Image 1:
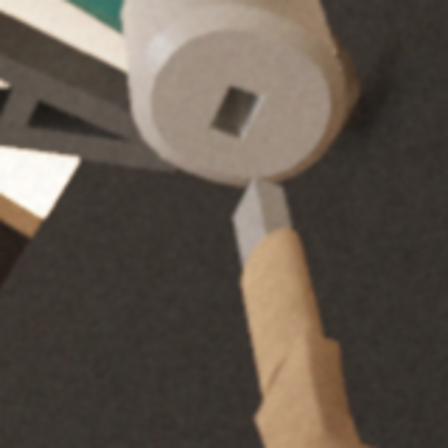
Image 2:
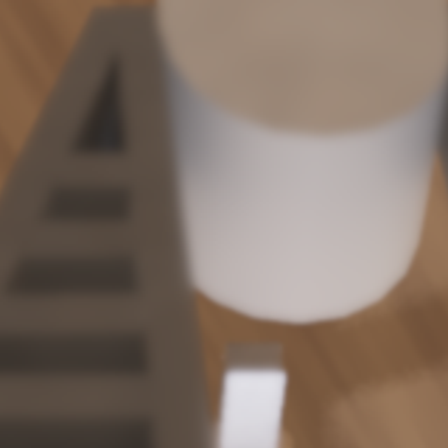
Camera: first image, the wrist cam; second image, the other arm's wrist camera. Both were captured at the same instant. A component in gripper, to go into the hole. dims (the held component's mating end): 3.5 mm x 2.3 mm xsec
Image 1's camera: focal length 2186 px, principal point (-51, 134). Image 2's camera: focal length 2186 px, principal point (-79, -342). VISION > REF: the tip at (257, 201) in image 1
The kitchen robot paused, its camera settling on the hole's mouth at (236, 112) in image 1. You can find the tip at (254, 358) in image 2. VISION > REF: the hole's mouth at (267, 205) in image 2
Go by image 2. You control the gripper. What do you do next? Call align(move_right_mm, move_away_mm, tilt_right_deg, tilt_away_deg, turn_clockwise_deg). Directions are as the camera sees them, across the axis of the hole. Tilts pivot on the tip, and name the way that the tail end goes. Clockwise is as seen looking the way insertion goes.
align(-0.2, -0.1, 0, 0, 0)
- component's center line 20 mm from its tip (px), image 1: (288, 342)
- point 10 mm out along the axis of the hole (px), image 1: (248, 168)
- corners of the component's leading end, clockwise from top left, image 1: (253, 175), (281, 186), (261, 225), (233, 215)
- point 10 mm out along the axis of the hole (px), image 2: (256, 305)
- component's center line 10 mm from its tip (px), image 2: (245, 444)
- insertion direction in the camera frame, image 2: [-0.04, -0.77, -0.64]
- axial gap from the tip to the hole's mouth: 15.7 mm
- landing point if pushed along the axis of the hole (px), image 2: (271, 205)
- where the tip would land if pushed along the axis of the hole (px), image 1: (237, 110)
